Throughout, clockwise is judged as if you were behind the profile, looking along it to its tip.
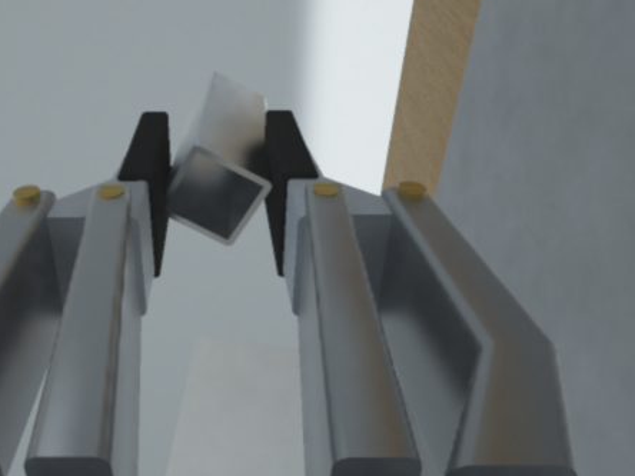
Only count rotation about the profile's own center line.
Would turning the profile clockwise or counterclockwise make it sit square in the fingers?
counterclockwise
